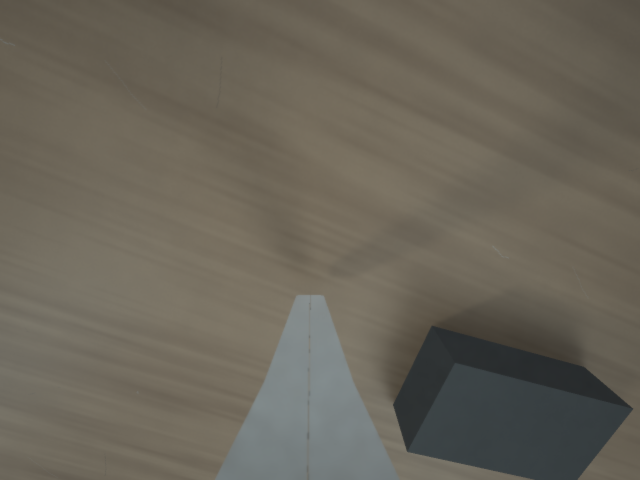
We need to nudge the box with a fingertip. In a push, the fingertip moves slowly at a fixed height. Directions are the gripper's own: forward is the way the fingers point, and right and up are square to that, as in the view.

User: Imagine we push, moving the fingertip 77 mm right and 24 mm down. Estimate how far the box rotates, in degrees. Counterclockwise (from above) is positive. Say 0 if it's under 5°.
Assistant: -25

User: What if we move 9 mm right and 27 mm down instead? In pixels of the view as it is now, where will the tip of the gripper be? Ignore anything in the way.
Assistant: (332, 361)
